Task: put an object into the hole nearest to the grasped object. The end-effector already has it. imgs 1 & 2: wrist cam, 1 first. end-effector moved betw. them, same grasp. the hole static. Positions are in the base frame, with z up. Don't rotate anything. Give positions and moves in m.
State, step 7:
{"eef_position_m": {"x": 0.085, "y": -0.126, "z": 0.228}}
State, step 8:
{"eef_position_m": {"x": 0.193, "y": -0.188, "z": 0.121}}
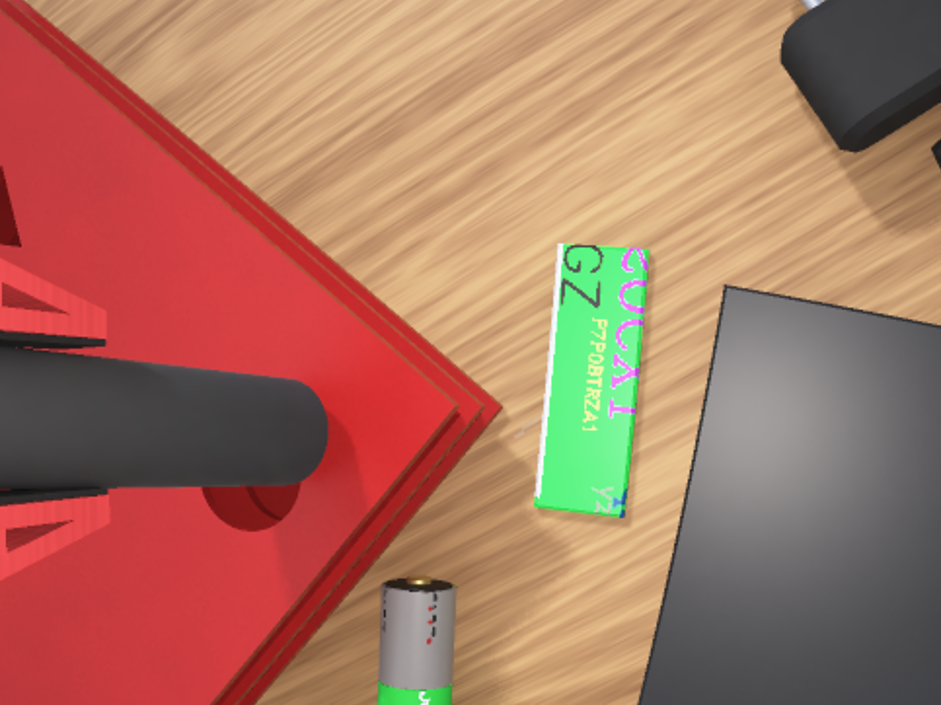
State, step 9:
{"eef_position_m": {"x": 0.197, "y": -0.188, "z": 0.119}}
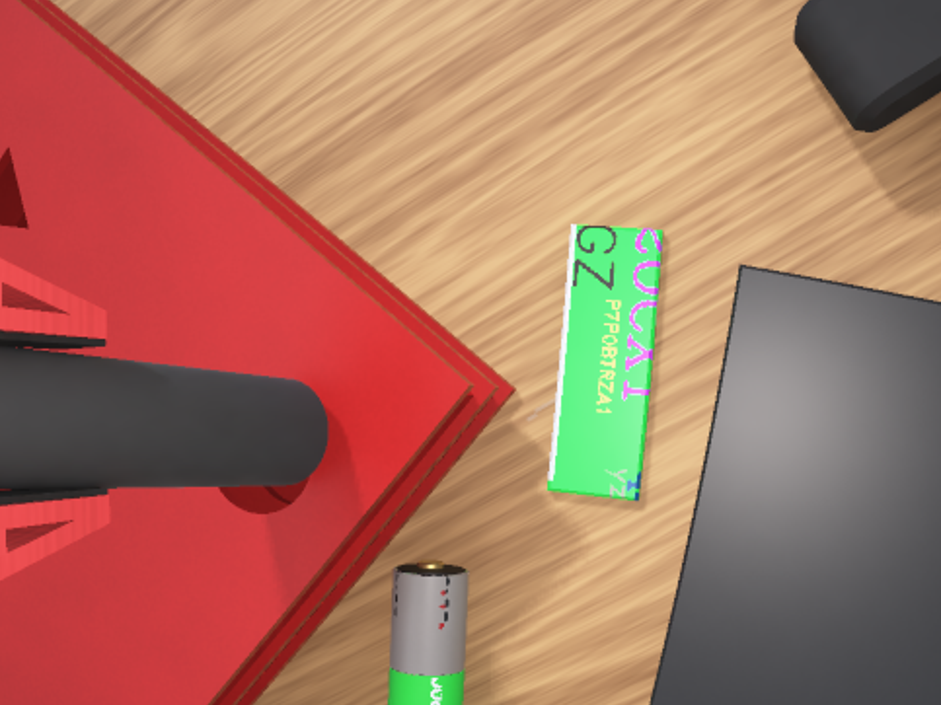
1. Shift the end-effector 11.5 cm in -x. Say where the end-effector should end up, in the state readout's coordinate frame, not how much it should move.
{"x": 0.082, "y": -0.188, "z": 0.119}
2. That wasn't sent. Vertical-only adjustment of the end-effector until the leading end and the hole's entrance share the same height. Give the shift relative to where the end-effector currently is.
{"x": 0.000, "y": 0.000, "z": -0.003}
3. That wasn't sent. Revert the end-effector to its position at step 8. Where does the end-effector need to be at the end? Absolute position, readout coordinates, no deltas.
{"x": 0.193, "y": -0.188, "z": 0.121}
